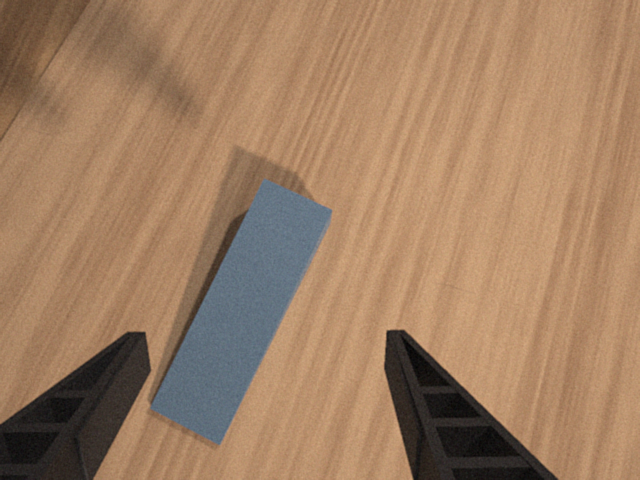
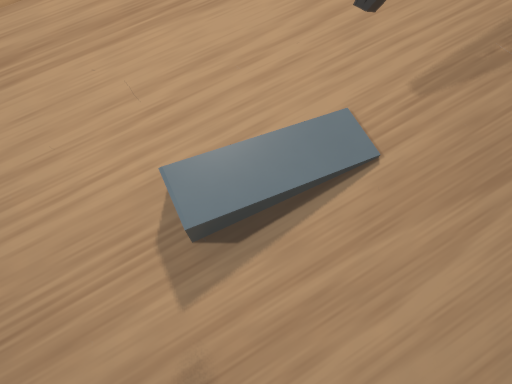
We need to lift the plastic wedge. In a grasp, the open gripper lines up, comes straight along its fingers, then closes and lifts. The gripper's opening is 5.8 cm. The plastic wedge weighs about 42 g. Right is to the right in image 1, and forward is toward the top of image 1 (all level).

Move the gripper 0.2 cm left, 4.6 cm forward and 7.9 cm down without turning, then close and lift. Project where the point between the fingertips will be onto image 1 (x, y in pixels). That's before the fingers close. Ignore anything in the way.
(281, 245)

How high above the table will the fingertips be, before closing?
1.7 cm

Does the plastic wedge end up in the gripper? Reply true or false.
false
